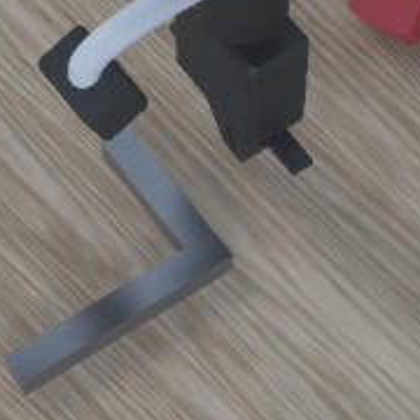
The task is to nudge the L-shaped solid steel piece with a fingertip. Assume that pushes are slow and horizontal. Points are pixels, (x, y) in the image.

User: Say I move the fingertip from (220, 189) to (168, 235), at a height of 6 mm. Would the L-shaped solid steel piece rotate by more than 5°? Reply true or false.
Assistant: false
